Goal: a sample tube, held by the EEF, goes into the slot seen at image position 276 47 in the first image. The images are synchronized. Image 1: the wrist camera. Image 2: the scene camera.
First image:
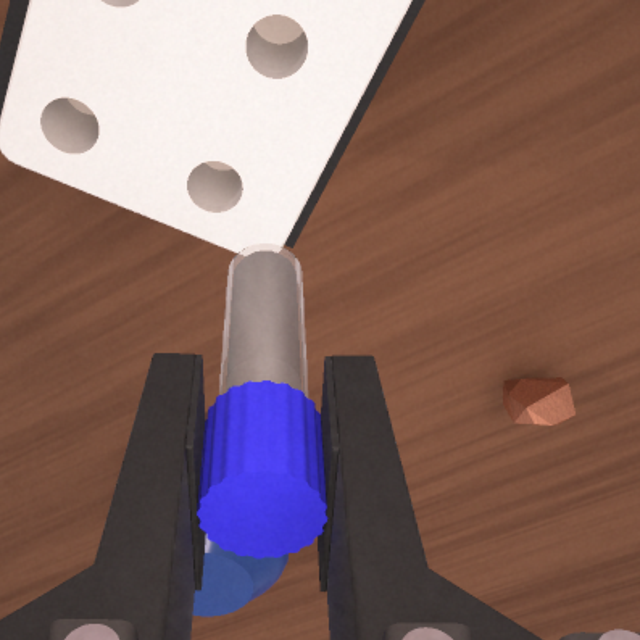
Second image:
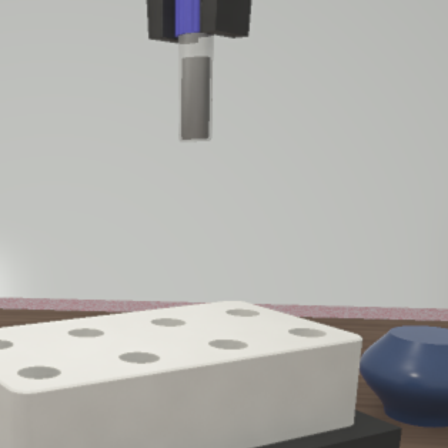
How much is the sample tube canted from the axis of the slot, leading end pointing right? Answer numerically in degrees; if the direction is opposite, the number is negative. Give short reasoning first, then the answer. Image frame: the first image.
Leading end at (265, 272)
30 mm back along its center line: (263, 398)
If it were straight, that would be at (255, 397)
The difference has a component of 8.4 px right
At about 7.86 px/mm, that's 8.4 / 7.86 = 1.1 mm
Its rear end leans asin(1.1 / 30) = 2° that way, so its leading end points left
=> -2
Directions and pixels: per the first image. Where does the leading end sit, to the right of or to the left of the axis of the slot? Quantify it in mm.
right, 1.3 mm
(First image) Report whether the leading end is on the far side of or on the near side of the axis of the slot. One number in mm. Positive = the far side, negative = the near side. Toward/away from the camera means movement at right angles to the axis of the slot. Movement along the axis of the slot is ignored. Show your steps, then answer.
The first image: leading end at (265, 272), slot at (276, 47)
The second image: leading end at (194, 141), slot at (168, 322)
Let g be the gap along the axis, d the offset away from the first image's camera, and s the offset to the right in the first image
s ≈ 1.3 mm
In the first image it looks 32.3 mm out along the axis: 0.31 g + 0.95 d - 0.01 s = 32.3
In the second image it looks 63.7 mm out along the axis: 0.97 g + 0.19 d + 0.14 s = 63.7
Solving: g = 62.8 mm, d = 13.5 mm
=> 13.5
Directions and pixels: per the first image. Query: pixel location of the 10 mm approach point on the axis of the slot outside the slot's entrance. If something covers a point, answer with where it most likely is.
(275, 64)
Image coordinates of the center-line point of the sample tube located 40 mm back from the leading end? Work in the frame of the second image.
(196, 19)
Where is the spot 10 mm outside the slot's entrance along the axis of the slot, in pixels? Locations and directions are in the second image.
(169, 294)
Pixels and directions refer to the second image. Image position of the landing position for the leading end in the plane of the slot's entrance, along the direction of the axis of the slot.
(187, 315)
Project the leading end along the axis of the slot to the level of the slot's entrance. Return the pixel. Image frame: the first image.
(277, 114)
